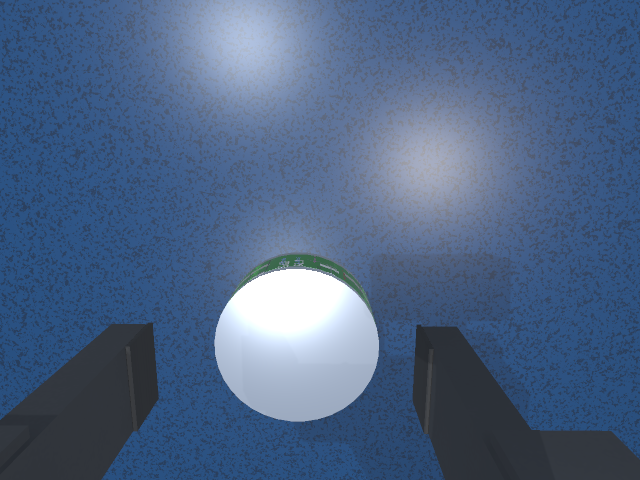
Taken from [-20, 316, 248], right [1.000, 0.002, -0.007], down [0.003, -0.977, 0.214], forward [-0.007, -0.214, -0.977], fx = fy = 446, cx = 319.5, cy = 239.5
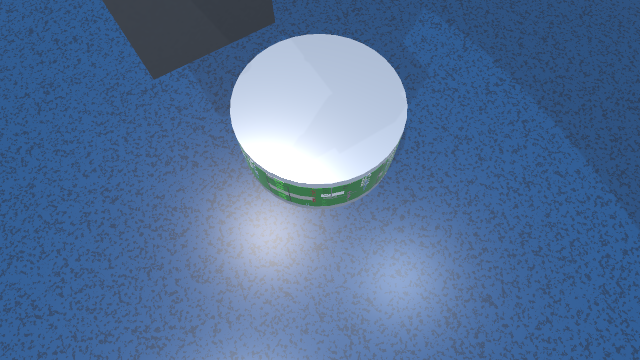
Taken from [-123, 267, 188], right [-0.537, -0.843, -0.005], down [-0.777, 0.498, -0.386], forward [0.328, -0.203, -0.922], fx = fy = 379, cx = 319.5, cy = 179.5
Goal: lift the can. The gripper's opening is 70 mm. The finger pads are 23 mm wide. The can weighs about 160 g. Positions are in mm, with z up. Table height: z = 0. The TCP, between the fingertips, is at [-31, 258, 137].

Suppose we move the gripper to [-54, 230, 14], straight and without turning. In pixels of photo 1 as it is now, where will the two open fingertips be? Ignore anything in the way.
[199, 301] and [325, 301]

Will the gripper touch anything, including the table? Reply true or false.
true

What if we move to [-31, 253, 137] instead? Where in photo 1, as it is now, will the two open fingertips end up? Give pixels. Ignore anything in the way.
[157, 375] and [413, 377]

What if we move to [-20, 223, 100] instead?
[228, 399] and [418, 400]

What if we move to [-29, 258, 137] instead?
[162, 360] and [420, 362]

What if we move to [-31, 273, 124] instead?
[167, 293] and [408, 294]

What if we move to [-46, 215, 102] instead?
[158, 423] and [348, 424]

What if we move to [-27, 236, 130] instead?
[180, 417] and [417, 419]

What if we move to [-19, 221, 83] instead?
[238, 381] and [411, 382]

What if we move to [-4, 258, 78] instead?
[276, 290] and [451, 291]
